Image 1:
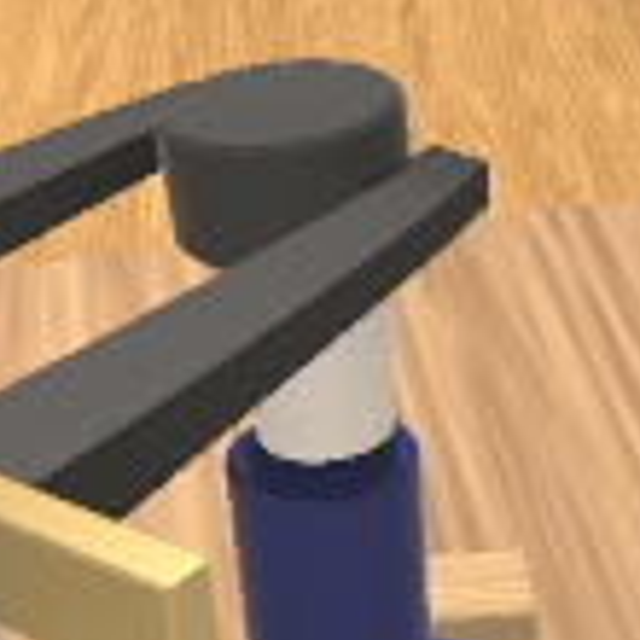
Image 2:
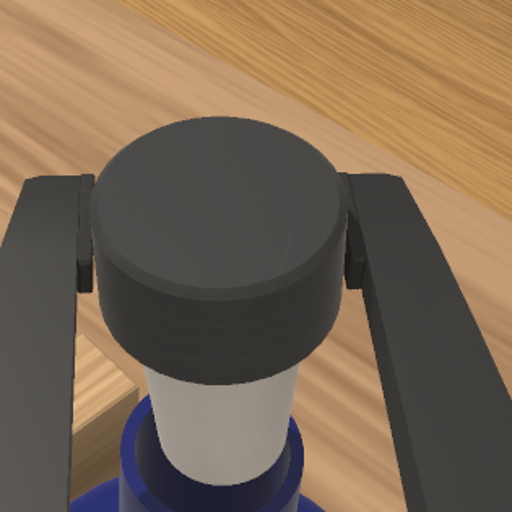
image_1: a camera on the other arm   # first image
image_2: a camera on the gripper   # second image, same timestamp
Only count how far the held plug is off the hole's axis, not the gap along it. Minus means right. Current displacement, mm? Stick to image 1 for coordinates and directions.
-1.0 mm
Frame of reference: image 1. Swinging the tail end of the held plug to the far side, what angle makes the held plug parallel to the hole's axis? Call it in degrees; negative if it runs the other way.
-2
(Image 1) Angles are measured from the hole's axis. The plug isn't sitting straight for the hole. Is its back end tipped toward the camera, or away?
Away
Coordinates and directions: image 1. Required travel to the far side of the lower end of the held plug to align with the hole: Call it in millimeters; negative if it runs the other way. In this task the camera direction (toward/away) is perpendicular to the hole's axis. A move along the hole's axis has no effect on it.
0.7
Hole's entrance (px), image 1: [322, 456]
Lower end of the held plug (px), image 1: [327, 427]
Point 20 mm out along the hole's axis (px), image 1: [310, 327]
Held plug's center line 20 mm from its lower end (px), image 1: [307, 294]
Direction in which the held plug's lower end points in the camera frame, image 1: [0.07, 0.83, 0.56]
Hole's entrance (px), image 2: [212, 448]
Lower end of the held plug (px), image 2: [222, 427]
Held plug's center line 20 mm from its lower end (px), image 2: [220, 337]
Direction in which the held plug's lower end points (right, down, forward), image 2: [0.02, 0.81, 0.59]
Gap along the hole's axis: 4.9 mm
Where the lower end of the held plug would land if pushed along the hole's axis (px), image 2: [220, 447]
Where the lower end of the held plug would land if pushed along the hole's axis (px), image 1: [329, 458]
